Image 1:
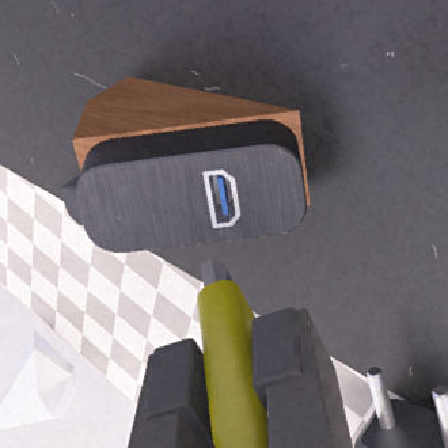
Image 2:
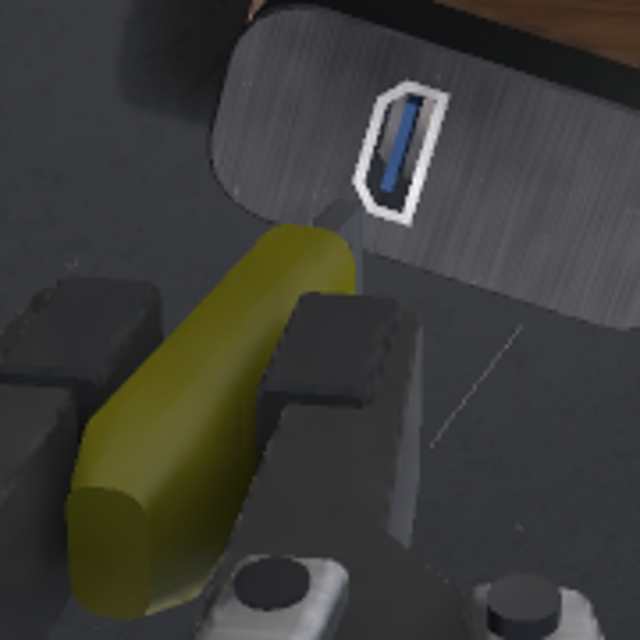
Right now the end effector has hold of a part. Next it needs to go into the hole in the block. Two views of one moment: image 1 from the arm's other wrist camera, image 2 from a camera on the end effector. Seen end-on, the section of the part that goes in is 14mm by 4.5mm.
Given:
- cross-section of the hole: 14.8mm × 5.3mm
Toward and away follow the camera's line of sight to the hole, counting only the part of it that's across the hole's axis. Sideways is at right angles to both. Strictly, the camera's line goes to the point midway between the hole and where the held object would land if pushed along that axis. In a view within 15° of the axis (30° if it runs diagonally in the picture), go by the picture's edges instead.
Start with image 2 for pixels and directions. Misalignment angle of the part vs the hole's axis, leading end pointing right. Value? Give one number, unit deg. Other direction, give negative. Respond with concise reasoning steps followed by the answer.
Leading end at (341, 264)
30 mm back along its center line: (219, 416)
If it were straight, that would be at (261, 428)
The difference has a component of 43.3 px left
At about 12.53 px/mm, that's 43.3 / 12.53 = 3.5 mm
Its rear end leans asin(3.5 / 30) = 7° that way, so its leading end points right
So: 7
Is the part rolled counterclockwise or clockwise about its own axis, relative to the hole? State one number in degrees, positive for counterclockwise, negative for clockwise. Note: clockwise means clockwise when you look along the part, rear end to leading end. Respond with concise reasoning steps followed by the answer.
Across its leading end, its midline runs from (318, 261) to (363, 267)
Matched to the hole, that would run from (319, 256) to (362, 273)
So it's rolled about 15° counterclockwise
So: 15
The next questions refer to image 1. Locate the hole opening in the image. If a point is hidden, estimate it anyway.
(222, 198)
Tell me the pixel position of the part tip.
(222, 282)
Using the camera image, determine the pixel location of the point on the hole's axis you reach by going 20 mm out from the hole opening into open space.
(222, 247)
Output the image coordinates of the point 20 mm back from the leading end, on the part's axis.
(234, 348)
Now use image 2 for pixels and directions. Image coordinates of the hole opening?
(397, 150)
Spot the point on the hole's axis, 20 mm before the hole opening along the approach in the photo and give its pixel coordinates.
(361, 224)
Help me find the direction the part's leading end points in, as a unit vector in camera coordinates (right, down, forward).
[0.17, -0.34, 0.93]
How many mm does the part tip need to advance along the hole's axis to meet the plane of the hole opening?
31.0 mm
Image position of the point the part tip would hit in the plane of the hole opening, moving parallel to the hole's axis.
(399, 144)
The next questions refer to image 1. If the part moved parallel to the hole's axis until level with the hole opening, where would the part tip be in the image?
(223, 201)
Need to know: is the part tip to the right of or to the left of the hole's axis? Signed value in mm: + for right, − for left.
0.1
